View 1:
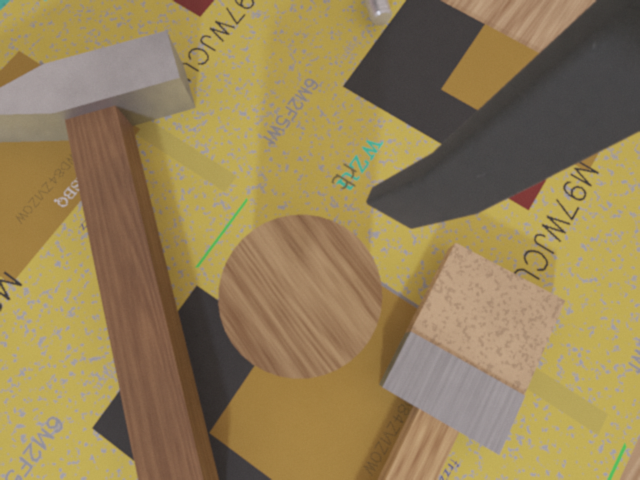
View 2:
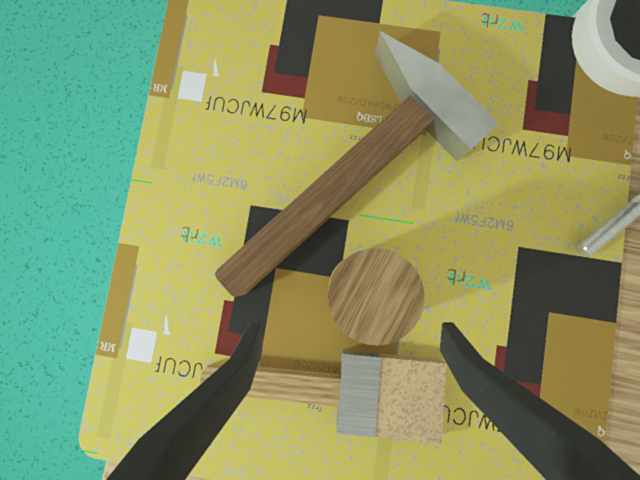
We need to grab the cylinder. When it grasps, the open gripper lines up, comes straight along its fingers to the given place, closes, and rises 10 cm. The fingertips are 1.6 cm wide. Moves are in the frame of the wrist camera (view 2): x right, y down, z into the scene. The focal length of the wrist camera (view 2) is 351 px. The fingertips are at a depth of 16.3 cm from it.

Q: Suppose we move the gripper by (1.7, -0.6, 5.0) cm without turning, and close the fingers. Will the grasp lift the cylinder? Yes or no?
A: Yes

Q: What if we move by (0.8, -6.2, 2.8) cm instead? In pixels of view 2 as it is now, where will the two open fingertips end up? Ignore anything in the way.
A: (284, 210) and (437, 208)

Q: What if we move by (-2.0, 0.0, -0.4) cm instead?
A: (215, 340) and (399, 340)

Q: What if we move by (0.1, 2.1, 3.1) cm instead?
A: (272, 360) and (423, 360)

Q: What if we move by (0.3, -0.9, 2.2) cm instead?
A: (273, 308) and (431, 308)

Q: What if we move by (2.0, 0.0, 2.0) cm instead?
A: (307, 327) and (466, 326)

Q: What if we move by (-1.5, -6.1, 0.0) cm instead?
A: (229, 206) and (407, 204)

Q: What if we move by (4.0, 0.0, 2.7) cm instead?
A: (342, 323) and (496, 323)
